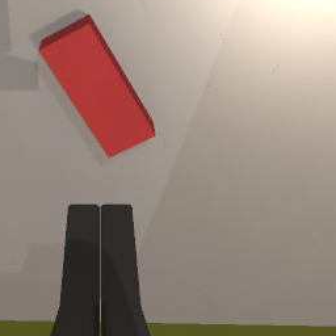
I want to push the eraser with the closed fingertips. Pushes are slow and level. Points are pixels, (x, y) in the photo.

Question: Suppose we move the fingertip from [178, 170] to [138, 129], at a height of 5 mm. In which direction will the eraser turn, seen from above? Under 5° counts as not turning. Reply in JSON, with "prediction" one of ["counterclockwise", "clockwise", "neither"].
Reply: {"prediction": "neither"}
